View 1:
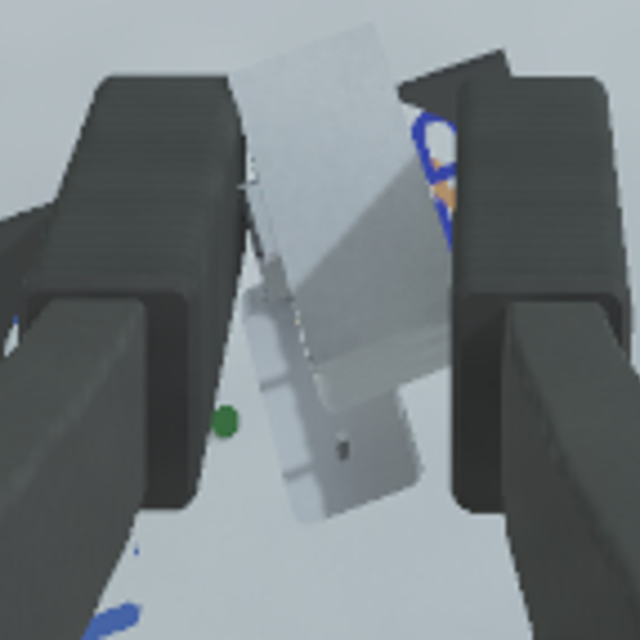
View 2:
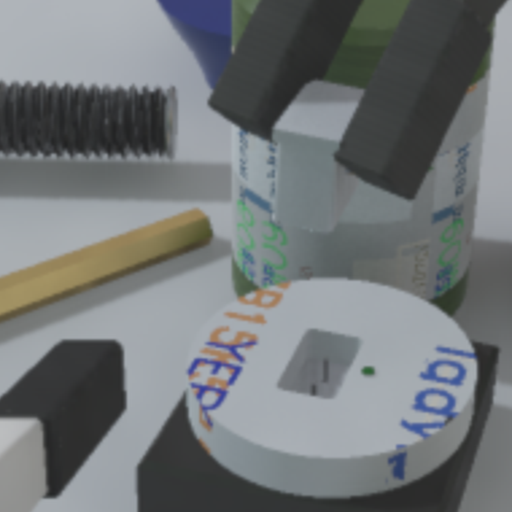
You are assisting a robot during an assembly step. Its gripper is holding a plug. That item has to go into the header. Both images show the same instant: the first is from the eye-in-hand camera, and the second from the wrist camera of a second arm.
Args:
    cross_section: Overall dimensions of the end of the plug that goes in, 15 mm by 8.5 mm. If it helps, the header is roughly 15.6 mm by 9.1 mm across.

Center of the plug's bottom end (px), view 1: (354, 263)
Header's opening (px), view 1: (328, 385)
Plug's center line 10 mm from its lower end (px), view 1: (347, 213)
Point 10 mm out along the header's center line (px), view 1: (325, 340)
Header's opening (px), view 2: (320, 362)
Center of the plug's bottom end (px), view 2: (316, 203)
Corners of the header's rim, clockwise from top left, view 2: (307, 327), (364, 338), (334, 400), (274, 388)
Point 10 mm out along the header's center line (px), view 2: (323, 308)
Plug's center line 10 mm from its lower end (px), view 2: (321, 140)
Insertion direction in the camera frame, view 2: [-0.10, 0.86, 0.50]
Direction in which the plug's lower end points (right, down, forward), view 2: [-0.14, 0.86, 0.48]
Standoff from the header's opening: 27 mm
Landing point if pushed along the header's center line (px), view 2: (310, 355)
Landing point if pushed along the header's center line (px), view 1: (360, 392)
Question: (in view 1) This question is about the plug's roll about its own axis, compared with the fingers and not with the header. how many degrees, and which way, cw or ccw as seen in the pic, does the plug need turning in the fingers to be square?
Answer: 20.4° cw
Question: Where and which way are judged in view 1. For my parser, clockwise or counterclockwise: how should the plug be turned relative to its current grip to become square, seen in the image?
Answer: clockwise
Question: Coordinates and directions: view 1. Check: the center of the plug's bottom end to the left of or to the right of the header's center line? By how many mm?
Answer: Right, 2 mm
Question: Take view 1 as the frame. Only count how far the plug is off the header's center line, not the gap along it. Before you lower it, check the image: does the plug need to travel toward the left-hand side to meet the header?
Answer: Yes
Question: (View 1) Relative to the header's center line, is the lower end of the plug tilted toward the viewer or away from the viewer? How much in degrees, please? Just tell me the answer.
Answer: Away, 1.9°
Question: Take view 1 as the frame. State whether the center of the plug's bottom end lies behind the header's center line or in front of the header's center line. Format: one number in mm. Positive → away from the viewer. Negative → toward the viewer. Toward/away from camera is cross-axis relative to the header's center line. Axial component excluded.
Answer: -1
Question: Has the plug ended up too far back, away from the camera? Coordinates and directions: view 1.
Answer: No
